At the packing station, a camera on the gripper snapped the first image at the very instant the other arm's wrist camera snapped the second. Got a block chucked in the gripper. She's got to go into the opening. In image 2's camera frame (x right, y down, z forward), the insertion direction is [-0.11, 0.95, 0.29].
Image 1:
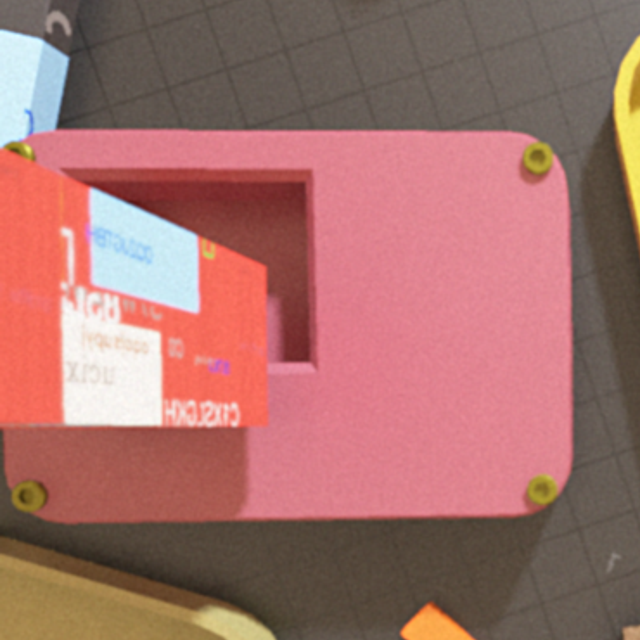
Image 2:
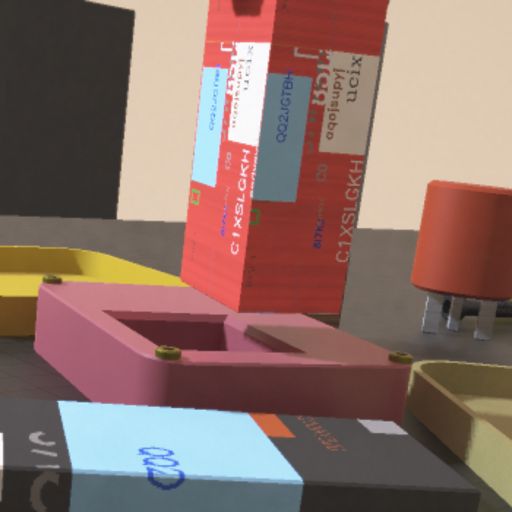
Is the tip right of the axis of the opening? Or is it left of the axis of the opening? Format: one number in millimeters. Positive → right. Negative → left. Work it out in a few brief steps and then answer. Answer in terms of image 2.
Tip at (256, 297), opening at (199, 330)
Gap along the axis ≈ 9.8 mm
Pushed straight in, it lands at (252, 332)
Its miss has a component of 52.7 px right
Scale that way ≈ 3.71 px/mm
Offset = 52.7 / 3.71 = 14.2 mm
Final answer: 14.2
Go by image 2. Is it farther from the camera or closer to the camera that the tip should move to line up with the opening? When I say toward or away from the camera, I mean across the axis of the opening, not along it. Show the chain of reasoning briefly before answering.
Image 2: tip at (256, 297), opening at (199, 330)
Image 1: tip at (163, 347), opening at (189, 271)
Let g be the gap along the axis, d the offset away from image 2's camera, and s the offset to the right in image 2
s ≈ 14.2 mm
In image 2 it looks 10.7 mm out along the axis: 0.98 g + 0.18 d = 10.7
In image 1 it looks 0.1 mm out along the axis: 0.4 g - 0.91 d + 0.11 s = 0.1
Solving: g = 9.8 mm, d = 5.9 mm
Final answer: closer
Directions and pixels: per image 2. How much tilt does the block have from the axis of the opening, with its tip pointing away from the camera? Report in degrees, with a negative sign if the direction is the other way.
3
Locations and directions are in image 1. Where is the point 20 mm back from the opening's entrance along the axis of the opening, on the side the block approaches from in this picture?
(139, 254)
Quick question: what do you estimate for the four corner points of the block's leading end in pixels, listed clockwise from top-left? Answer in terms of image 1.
(58, 268), (265, 267), (268, 426), (61, 428)
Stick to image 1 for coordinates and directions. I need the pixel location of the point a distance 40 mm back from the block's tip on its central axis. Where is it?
(25, 322)
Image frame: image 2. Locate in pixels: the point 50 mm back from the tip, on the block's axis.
(281, 103)
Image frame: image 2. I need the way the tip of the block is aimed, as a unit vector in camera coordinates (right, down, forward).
[-0.10, 0.94, 0.33]
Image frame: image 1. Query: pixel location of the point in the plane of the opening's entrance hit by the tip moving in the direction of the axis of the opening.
(186, 351)
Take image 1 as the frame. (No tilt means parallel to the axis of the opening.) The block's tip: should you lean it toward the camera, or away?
away
